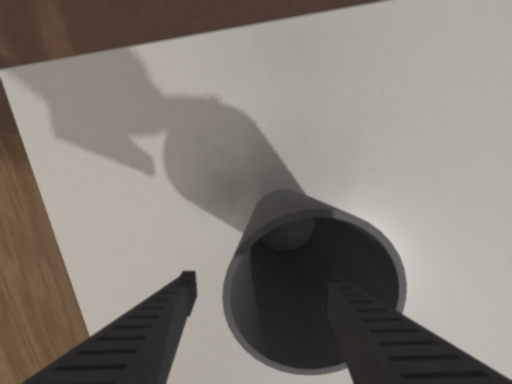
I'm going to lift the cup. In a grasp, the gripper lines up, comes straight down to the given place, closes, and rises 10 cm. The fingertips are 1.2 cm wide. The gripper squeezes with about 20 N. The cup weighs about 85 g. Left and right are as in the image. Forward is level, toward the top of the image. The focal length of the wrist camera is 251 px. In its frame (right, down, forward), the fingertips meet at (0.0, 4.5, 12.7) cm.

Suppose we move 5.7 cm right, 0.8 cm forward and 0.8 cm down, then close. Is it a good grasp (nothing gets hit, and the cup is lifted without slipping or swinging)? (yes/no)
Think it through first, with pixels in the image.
Open fingertips: (307, 260) and (419, 257)
Their height above the table: 9.0 cm
Way in: clear.
The fingers overlap it by 2.2 cm from their tips.
Width at the pads: 0.6 cm
Once gripped, the pads press on it about 5° from head-on.
Weight: about 85 g
Center of mass: (294, 245), 3.8 cm horizontally from the middle of where it's gripped
The pads can hold that.
Answer: yes
